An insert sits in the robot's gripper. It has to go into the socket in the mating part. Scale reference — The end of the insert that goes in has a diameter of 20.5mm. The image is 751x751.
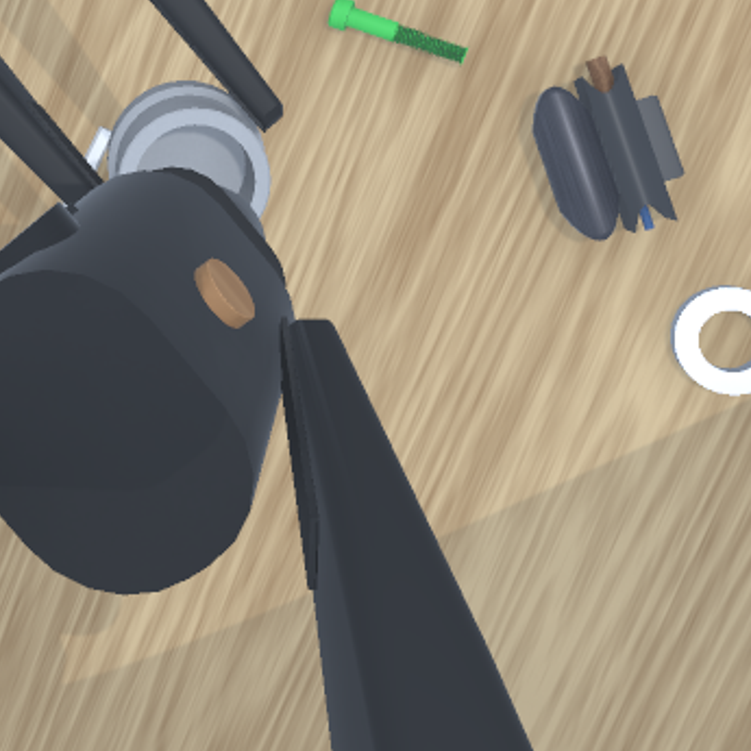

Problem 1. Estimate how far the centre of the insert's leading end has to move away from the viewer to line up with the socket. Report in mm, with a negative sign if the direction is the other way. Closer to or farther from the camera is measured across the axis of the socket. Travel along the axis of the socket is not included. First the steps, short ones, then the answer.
Tip at [207, 237], socket at [195, 184]
Gap along the axis ≈ 30.2 mm
Pushed straight in, it lands at [189, 188]
Its miss has a component of 1.9 px away from the viewer
Scale that way ≈ 5.0 px/mm
Offset = 1.9 / 5.0 = 0.4 mm
Answer: -0.4
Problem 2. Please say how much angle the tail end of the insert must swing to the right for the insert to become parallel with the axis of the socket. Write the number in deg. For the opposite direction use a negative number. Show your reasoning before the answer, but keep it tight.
Tip at [207, 237]
50 mm back along its center line: [132, 359]
If it were straight, that would be at [253, 365]
The difference has a component of 111.6 px to the left
At about 8.26 px/mm, that's 111.6 / 8.26 = 13.5 mm
Its tail end leans asin(13.5 / 50) = 16° that way, so its tip points to the right
Answer: +16
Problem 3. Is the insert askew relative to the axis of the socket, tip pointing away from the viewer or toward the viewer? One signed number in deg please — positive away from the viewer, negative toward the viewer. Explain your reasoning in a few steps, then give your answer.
Tip at [207, 237]
50 mm back along its center line: [132, 359]
If it were straight, that would be at [253, 365]
The difference has a component of 40.7 px toward the viewer
At about 7.61 px/mm, that's 40.7 / 7.61 = 5.3 mm
Its tail end leans asin(5.3 / 50) = 6° that way, so its tip points away from the viewer
Answer: +6
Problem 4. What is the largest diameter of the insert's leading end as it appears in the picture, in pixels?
102
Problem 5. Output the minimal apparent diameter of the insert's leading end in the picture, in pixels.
95
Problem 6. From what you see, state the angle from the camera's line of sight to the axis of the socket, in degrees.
16
